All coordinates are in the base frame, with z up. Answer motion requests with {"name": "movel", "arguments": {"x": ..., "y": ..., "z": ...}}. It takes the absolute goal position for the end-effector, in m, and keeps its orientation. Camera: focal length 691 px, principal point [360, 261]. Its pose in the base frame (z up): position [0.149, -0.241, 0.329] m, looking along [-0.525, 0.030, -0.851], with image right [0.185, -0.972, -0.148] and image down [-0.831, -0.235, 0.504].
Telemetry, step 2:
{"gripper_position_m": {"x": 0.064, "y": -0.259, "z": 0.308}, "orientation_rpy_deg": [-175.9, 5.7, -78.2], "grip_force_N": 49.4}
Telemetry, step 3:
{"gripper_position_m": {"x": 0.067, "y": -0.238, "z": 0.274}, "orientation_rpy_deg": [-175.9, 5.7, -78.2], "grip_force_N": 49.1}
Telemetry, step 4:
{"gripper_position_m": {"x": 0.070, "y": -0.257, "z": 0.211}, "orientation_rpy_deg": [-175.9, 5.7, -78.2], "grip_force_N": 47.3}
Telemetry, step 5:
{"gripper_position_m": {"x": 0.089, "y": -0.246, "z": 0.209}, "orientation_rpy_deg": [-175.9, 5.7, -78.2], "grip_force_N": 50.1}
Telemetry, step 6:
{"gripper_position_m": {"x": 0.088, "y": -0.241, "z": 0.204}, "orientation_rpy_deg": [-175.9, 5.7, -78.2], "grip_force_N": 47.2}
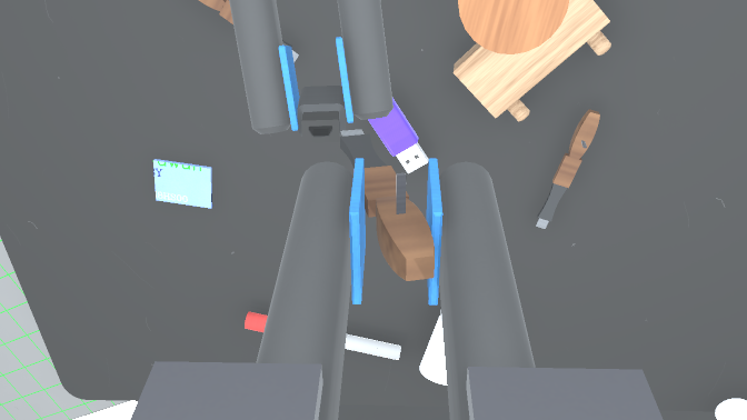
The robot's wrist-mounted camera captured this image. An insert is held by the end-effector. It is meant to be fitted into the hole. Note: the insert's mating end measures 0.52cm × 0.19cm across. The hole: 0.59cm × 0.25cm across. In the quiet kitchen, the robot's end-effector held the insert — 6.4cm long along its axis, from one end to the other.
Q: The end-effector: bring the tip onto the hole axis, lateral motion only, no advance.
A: {"name": "movel", "arguments": {"x": 0.086, "y": -0.234, "z": 0.205}}
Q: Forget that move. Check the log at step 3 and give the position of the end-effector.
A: {"x": 0.067, "y": -0.238, "z": 0.274}
